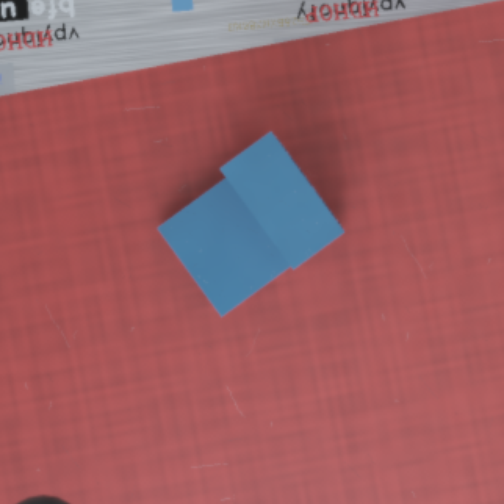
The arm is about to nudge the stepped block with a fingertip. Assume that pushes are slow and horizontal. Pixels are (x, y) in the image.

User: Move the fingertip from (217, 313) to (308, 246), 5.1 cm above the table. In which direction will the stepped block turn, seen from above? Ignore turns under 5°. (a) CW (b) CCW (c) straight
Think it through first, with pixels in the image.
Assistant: In the image, it goes mostly right.
The center of mass is at (271, 211). Projected to the push's height, it's at (267, 212).
The push's line passes below the center of mass.
Pushing right, below the center of mass, turns it counterclockwise.
Answer: b
